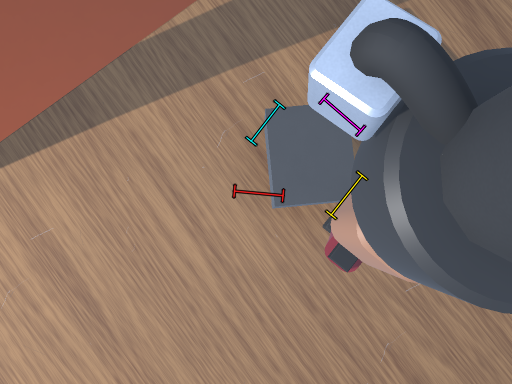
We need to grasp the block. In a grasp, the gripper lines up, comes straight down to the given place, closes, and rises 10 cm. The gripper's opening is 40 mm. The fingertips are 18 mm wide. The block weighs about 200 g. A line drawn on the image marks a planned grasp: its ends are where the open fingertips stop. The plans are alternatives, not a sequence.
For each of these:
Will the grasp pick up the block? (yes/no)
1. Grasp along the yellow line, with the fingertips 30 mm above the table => no
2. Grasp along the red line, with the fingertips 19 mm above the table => no
